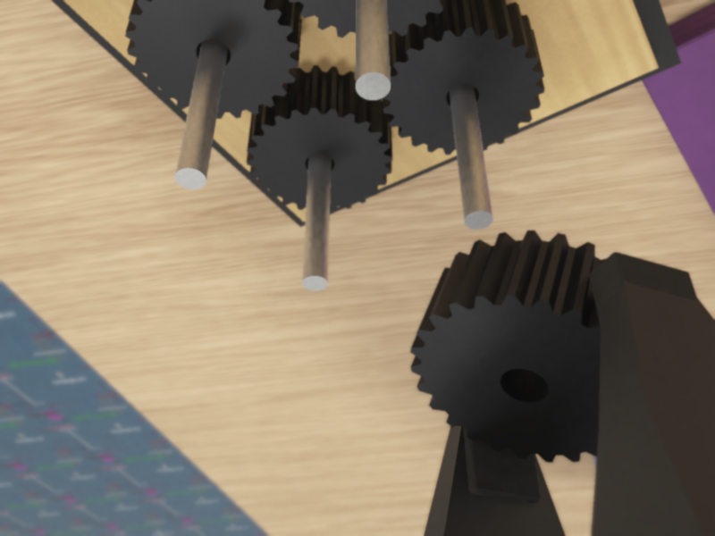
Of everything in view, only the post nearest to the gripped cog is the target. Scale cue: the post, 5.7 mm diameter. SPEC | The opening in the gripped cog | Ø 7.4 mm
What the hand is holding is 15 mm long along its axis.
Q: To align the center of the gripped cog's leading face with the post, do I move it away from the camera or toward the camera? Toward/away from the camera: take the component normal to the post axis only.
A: away
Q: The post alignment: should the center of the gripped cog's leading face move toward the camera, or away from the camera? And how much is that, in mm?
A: away, 4.8 mm
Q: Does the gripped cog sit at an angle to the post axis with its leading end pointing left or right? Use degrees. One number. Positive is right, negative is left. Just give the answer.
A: 17
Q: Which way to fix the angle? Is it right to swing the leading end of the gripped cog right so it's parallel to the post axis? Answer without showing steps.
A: no
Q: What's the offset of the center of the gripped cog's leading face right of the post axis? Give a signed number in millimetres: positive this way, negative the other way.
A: 8.4
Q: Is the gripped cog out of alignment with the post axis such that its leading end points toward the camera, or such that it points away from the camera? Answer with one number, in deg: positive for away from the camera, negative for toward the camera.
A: 16
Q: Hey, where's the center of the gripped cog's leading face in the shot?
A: [541, 318]
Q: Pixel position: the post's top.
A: [478, 220]
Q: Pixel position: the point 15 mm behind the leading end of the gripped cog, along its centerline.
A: [524, 384]
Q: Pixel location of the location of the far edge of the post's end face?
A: [480, 229]
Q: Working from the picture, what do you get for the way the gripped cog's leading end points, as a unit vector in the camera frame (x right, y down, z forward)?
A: [0.35, -0.62, 0.70]
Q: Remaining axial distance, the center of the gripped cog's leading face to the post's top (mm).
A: 27.3 mm
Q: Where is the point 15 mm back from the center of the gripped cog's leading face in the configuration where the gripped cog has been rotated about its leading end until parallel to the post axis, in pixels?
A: [556, 399]
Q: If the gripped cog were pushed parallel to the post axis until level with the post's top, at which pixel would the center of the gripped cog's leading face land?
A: [519, 197]
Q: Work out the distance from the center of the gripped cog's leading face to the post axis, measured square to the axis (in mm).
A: 9.7 mm
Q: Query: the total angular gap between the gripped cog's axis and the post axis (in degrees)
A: 23°
